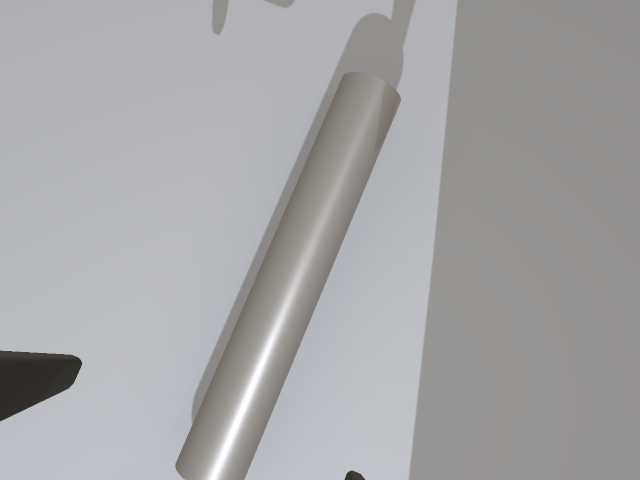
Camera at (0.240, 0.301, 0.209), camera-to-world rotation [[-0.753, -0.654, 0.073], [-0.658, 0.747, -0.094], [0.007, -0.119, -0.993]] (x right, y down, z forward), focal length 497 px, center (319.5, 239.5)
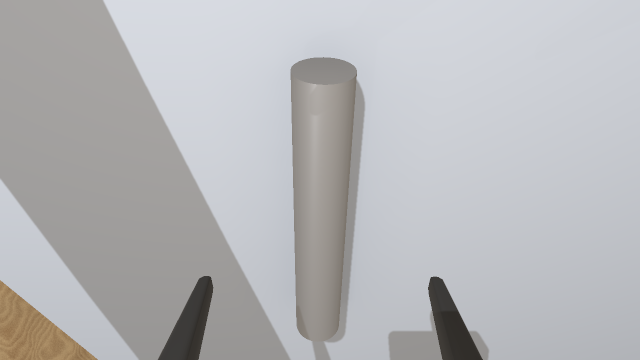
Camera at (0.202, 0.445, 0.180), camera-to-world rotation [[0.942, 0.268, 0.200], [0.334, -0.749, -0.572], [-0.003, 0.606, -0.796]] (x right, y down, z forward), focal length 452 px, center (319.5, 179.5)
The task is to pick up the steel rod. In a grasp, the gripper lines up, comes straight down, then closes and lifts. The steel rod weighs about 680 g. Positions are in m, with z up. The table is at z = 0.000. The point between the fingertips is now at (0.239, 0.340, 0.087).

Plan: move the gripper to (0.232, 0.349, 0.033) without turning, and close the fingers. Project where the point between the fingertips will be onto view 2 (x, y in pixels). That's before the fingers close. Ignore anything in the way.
(312, 156)

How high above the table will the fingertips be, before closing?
0.033 m

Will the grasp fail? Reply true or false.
true
